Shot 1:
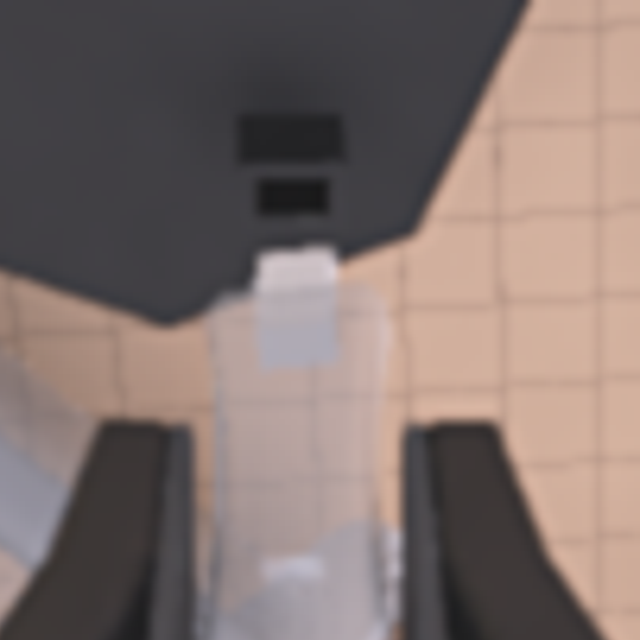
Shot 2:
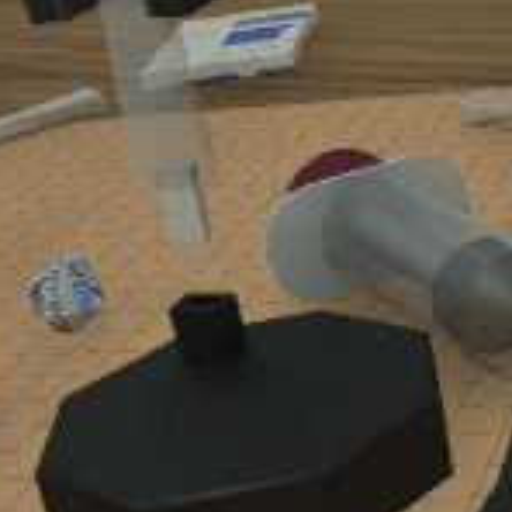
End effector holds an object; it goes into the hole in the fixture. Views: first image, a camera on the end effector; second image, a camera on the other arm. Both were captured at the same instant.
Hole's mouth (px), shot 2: [202, 300]
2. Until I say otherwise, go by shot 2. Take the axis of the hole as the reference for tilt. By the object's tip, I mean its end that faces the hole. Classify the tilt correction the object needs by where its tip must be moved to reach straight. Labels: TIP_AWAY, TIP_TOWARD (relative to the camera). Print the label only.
TIP_TOWARD
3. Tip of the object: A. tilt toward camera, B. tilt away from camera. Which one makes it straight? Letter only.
A
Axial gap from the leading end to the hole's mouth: 10.5 mm
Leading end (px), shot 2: [192, 240]
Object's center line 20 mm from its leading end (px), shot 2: [166, 131]
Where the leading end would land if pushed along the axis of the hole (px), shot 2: [206, 296]
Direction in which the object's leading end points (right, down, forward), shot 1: [0.00, -0.43, 0.90]
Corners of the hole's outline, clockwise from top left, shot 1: [256, 179], [330, 179], [330, 218], [256, 218]
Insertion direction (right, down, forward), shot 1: [-0.03, -0.46, 0.89]
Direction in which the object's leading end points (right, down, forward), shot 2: [0.11, 0.90, 0.41]
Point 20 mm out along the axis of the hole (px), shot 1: [299, 305]
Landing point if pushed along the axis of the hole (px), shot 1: [294, 216]
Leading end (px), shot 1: [297, 270]
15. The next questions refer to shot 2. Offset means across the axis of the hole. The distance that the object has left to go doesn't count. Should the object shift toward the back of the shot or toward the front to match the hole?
Toward the front
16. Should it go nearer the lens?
Yes
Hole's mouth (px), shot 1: [293, 199]
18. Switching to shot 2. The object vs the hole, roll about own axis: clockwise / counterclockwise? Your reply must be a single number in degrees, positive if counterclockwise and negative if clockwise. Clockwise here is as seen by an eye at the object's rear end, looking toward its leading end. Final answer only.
7
